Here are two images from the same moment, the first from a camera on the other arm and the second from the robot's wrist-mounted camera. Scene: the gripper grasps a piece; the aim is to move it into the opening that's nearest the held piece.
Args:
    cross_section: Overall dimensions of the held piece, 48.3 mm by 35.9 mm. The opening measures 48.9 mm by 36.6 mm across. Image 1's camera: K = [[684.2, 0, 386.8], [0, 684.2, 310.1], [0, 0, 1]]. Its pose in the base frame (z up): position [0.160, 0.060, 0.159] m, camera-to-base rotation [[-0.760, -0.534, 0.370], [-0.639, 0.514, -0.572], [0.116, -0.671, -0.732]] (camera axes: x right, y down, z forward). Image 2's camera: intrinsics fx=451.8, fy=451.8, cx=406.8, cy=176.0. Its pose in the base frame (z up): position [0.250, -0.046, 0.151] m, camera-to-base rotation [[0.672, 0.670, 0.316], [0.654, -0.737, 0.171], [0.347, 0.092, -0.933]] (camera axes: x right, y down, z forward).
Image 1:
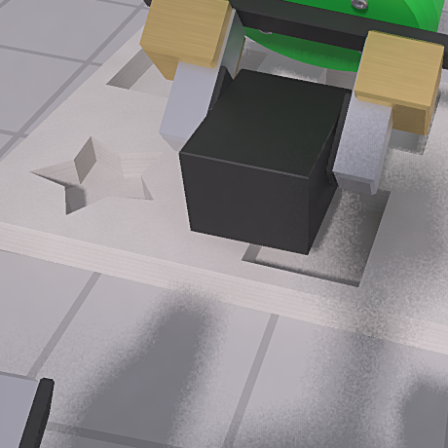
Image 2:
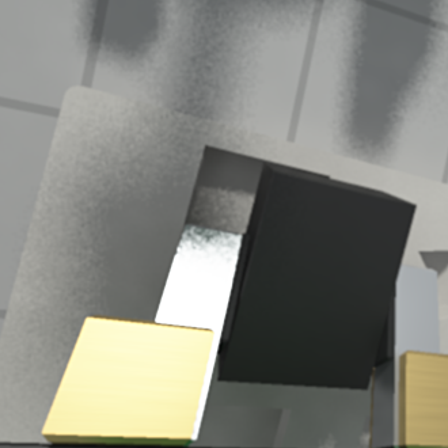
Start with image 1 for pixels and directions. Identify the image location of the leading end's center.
(274,195)
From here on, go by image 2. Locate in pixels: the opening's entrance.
(249,241)
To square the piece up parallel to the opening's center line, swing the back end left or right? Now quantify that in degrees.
1 deg left
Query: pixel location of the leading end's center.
(304,256)
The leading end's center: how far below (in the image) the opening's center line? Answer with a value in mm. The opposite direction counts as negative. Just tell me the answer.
4.2
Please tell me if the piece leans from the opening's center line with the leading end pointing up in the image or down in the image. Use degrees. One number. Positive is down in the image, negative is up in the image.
0
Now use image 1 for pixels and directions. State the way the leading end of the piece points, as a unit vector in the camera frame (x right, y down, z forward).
[-0.09, 0.68, 0.73]
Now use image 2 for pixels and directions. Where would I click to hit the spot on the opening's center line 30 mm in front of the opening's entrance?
(252,270)
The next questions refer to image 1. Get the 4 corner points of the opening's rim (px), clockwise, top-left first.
(289,168), (390,191), (358,287), (241,260)
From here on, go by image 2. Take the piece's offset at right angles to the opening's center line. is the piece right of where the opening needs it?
yes
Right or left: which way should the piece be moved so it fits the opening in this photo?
left
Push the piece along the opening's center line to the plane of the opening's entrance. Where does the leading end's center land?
(301,250)
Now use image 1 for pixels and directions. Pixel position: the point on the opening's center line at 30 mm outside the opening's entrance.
(325,145)
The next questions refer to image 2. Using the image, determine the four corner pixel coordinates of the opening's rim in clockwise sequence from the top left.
(204,144), (330,176), (289,328), (160,313)
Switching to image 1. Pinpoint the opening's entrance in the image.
(321,223)
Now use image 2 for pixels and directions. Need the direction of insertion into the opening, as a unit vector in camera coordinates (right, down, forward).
[-0.35, -0.09, 0.93]
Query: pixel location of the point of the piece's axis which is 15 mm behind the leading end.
(314,271)
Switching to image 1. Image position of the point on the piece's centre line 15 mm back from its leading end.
(273,155)
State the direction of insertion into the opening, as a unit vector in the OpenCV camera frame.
[-0.12, 0.67, 0.73]
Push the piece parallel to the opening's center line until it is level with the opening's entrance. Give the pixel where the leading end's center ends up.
(274,213)
